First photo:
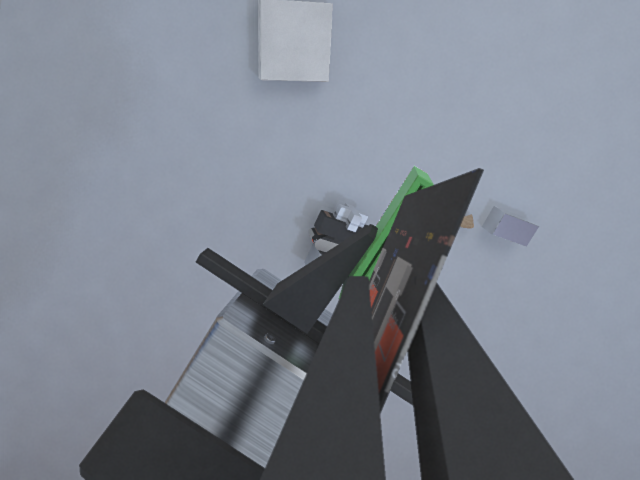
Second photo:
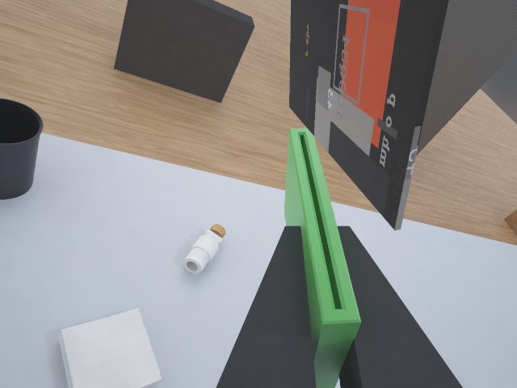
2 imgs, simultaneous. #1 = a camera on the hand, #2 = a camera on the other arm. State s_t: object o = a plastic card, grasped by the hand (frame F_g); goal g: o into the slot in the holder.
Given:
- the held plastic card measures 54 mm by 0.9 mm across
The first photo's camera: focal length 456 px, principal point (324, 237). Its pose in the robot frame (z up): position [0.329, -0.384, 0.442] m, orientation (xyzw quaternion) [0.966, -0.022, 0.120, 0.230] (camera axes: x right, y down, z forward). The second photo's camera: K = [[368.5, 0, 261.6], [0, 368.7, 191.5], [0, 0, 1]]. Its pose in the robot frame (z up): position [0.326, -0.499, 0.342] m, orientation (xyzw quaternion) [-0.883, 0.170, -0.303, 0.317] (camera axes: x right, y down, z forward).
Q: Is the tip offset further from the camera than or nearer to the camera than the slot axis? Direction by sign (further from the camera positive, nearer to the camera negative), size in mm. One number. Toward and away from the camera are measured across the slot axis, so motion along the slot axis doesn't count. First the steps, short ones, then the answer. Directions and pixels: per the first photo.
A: The first photo: tip at (376, 265), slot at (383, 244)
The second photo: tip at (327, 149), slot at (316, 201)
Let g be the gap along the axis, d the offset away from the first photo's camera, and s the offset to the right in the first photo
s ≈ -1.8 mm
In the first photo it looks 7.8 mm out along the axis: 0.26 g + 0.96 d + 0.02 s = 7.8
In the second photo it looks 10.2 mm out along the axis: 0.7 g - 0.54 d + 0.46 s = 10.2
Solving: g = 18.2 mm, d = 3.2 mm
=> 3.2
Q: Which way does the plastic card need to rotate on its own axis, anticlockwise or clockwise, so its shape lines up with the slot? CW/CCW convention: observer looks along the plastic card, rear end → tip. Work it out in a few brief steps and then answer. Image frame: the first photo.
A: Across its tip, its midline runs from (349, 330) to (404, 199)
Matched to the slot, that would run from (340, 325) to (413, 204)
So it's rolled about 9° anticlockwise
=> clockwise
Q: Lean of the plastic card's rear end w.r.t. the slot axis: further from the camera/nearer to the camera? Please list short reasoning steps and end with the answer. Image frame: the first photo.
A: Tip at (376, 265)
50 mm back along its center line: (393, 285)
If it were straight, that would be at (369, 325)
The difference has a component of 40.9 px nearer to the camera
At about 3.67 px/mm, that's 40.9 / 3.67 = 11.1 mm
Its rear end leans asin(11.1 / 50) = 13° that way, so its tip points further from the camera
=> nearer
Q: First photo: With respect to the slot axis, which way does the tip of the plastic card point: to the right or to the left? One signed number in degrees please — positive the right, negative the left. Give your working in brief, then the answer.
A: Tip at (376, 265)
50 mm back along its center line: (393, 285)
If it were straight, that would be at (369, 325)
The difference has a component of 20.3 px to the right
At about 3.99 px/mm, that's 20.3 / 3.99 = 5.1 mm
Its rear end leans asin(5.1 / 50) = 6° that way, so its tip points to the left
=> -6
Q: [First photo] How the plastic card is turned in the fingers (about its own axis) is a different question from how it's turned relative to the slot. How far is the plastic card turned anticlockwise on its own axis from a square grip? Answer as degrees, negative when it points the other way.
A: -22
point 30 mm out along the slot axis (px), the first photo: (381, 268)
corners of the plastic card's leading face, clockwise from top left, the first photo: (403, 199), (405, 200), (350, 331), (348, 330)
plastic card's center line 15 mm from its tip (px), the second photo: (333, 70)
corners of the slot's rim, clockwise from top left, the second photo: (300, 135), (304, 135), (341, 301), (334, 302)
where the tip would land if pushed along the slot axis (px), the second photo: (317, 212)
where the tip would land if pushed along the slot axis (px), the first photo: (378, 251)
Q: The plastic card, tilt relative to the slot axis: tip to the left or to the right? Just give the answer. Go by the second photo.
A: right
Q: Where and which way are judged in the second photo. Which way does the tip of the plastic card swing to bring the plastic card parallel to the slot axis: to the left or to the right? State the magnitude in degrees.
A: 4° left
